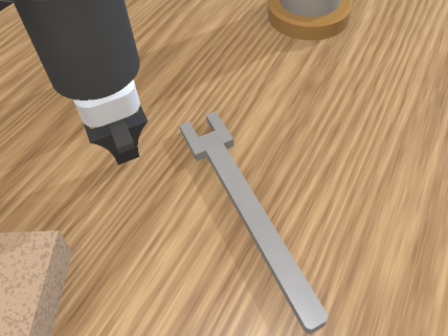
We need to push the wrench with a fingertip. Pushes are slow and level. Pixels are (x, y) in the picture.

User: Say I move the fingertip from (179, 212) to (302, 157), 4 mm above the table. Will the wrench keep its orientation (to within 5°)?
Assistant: No
